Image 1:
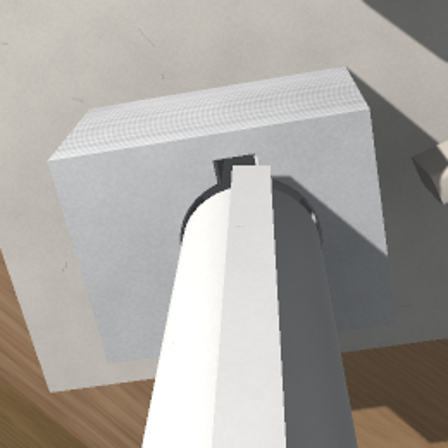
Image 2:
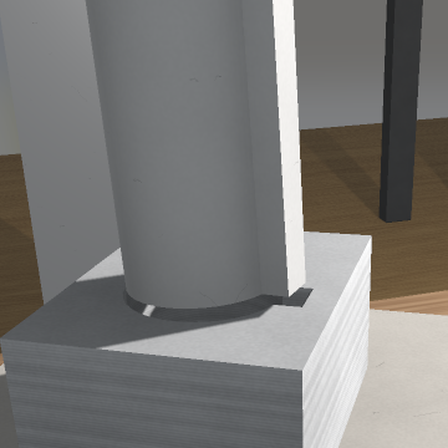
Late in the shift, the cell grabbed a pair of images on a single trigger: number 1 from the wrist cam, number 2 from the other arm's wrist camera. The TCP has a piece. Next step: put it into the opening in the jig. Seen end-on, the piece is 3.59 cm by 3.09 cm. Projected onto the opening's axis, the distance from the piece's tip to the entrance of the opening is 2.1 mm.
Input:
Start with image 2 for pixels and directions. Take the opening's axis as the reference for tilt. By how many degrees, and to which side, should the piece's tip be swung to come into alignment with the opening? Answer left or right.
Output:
2 degrees, left

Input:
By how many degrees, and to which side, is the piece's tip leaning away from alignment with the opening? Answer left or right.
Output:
2 degrees, right

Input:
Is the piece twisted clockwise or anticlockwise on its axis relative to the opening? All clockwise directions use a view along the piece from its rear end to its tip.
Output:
Clockwise

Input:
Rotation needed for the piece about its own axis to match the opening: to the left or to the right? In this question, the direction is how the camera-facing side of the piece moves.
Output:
Right

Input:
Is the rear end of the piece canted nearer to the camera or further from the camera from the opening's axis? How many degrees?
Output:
Further, 1 degree

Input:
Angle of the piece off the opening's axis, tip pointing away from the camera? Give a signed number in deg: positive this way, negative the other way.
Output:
-1
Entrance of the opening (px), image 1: [251, 241]
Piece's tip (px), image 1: [251, 246]
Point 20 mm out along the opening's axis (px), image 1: [250, 296]
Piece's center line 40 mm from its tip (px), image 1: [250, 393]
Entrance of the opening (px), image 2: [204, 289]
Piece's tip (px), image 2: [203, 279]
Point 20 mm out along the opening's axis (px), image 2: [198, 191]
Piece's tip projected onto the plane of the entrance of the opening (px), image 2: [204, 289]
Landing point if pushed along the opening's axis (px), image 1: [251, 241]

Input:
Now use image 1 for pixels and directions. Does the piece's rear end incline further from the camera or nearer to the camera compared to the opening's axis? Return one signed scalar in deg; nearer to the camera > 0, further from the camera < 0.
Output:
-2

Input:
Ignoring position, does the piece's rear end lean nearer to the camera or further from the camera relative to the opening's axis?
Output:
Further
